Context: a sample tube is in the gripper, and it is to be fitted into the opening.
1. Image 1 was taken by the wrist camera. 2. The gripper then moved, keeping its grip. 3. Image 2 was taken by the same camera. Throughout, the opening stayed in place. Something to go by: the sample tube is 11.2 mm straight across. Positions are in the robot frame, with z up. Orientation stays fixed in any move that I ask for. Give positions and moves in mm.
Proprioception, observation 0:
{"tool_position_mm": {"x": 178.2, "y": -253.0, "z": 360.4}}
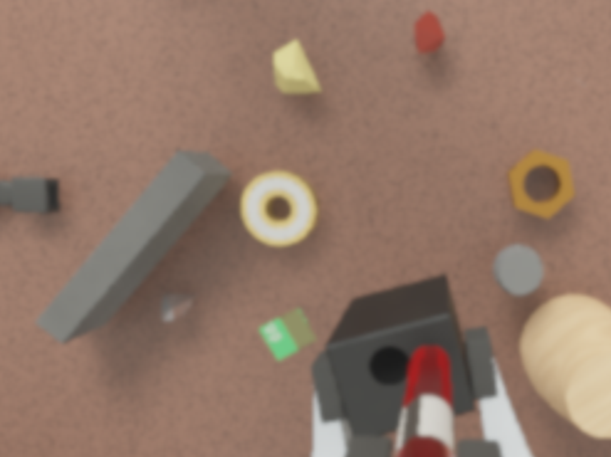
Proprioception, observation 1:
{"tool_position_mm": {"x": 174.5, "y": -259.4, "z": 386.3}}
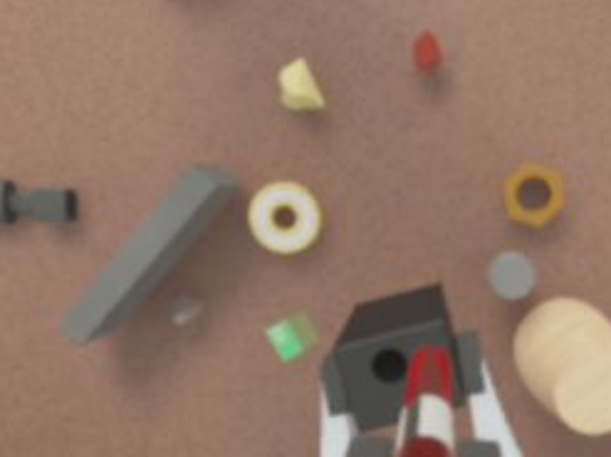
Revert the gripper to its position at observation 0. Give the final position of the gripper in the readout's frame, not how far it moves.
{"x": 178.2, "y": -253.0, "z": 360.4}
